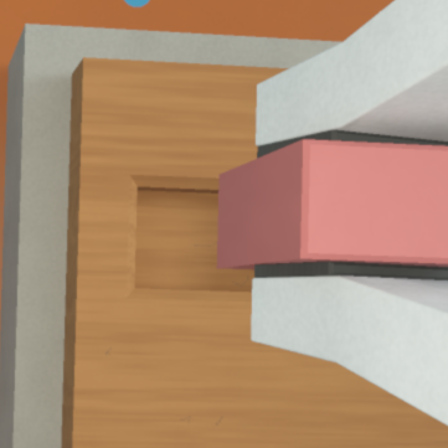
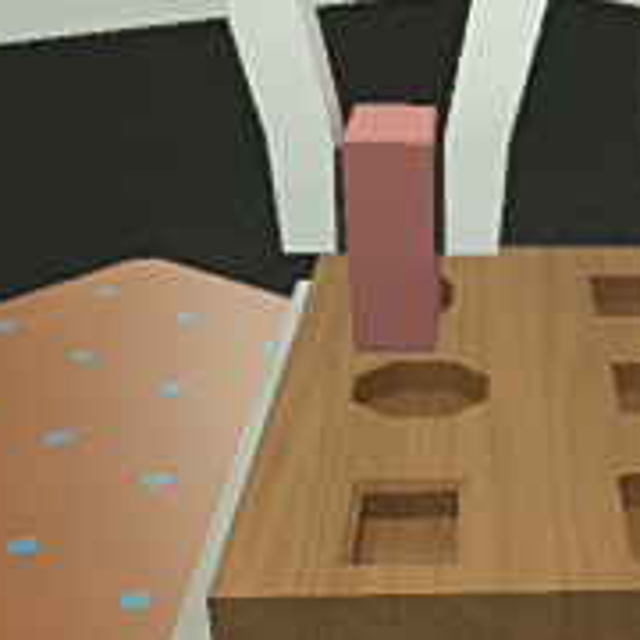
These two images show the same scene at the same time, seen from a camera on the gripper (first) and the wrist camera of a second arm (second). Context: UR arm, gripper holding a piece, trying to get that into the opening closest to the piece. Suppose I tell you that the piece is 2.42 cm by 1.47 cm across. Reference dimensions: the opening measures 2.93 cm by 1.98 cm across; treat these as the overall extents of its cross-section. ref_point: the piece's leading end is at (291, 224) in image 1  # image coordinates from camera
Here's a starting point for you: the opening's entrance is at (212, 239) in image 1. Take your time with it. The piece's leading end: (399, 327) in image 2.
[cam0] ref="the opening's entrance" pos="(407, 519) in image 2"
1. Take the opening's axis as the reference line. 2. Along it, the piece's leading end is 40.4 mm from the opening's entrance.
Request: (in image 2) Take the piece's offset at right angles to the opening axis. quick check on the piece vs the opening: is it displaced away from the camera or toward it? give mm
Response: away from the camera, 1.7 mm
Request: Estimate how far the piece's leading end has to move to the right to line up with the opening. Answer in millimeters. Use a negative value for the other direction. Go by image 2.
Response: -0.1
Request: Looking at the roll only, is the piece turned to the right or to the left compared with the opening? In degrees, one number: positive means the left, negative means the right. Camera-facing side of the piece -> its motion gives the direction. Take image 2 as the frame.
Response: 0
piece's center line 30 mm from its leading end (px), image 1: (369, 208)
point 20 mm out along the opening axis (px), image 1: (242, 232)
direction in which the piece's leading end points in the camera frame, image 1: [-0.12, 0.02, 0.99]
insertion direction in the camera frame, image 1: [-0.11, 0.02, 0.99]
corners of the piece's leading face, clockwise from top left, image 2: (368, 305), (437, 305), (433, 352), (357, 352)
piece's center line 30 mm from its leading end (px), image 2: (393, 169)
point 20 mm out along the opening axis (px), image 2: (403, 429)
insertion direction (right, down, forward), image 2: [-0.04, 0.89, 0.46]
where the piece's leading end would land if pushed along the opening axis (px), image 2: (407, 515)
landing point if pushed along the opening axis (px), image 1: (220, 239)
